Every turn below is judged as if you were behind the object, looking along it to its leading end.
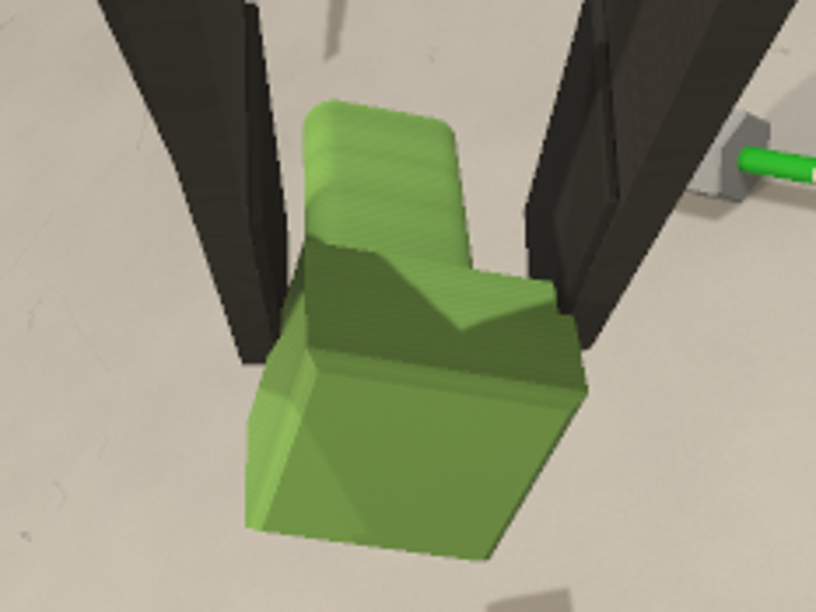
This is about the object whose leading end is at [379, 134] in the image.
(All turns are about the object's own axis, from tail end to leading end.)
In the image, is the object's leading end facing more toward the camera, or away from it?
Away
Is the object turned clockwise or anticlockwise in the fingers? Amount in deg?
Clockwise, 16.6°
